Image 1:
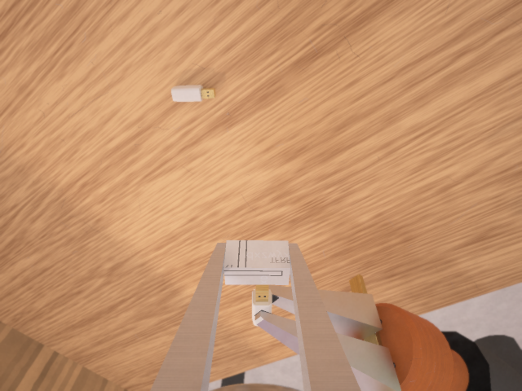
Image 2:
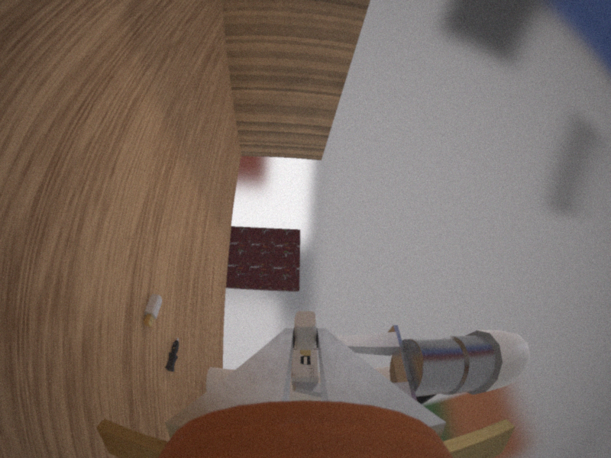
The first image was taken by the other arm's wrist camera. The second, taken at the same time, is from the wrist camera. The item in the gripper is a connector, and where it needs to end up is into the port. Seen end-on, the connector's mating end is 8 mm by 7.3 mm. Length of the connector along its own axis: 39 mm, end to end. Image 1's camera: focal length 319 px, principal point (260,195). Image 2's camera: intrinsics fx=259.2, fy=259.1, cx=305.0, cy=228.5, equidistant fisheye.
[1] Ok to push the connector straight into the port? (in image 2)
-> Yes. It's lined up and straight, so push it straight in.
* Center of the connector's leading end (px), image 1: (262,286)
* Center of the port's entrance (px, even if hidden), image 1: (262,271)
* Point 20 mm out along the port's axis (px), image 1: (262,291)
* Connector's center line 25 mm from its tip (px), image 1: (261,307)
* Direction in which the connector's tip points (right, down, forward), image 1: [0.01, -0.76, -0.65]
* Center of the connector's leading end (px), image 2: (305,350)
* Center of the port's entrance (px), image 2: (305,360)
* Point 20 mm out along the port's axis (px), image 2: (305,347)
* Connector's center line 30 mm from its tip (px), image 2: (305,327)
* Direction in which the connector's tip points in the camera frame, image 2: [0.00, 0.83, 0.56]
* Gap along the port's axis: 14.6 mm
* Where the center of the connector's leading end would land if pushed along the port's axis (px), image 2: (305,360)
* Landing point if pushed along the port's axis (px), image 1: (262,271)
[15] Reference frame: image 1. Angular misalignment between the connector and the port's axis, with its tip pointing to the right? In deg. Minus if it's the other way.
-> 0.0
